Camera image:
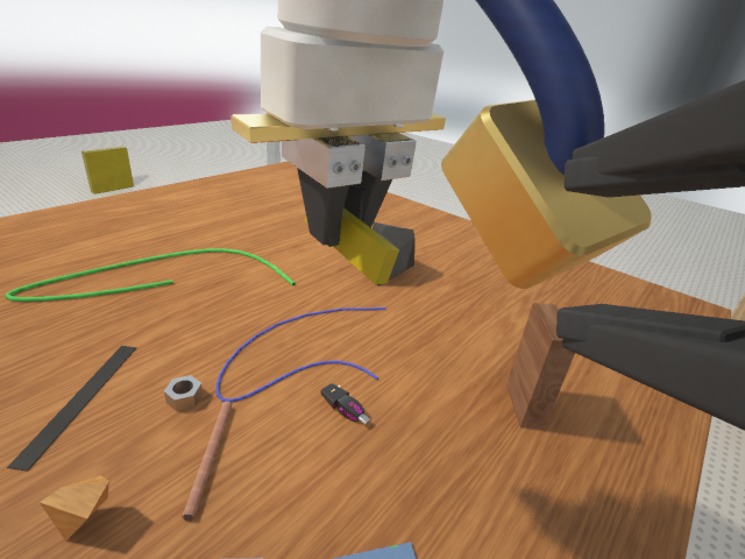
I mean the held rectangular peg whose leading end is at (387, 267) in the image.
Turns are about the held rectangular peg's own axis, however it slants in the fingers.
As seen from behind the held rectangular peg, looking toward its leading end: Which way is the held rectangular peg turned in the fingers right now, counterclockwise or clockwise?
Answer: Counterclockwise

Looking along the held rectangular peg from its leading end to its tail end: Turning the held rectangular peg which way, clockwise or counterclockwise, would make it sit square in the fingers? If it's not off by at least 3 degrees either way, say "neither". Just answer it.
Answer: Counterclockwise
